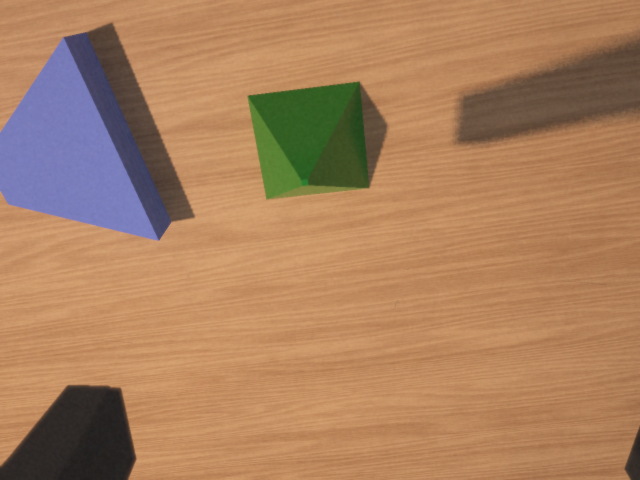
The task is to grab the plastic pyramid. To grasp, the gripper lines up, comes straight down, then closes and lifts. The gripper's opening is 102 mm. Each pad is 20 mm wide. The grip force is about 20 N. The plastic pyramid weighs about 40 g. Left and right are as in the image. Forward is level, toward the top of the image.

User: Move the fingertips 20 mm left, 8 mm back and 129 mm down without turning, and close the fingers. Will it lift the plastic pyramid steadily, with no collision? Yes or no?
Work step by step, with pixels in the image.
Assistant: Open fingertips: [190, 210] and [429, 212]
Their height above the table: 29 mm
Way in: clear.
The fingers overlap it by 3 mm from their tips.
They meet a corner or a slope.
That's too steep for friction to hold.
Answer: No
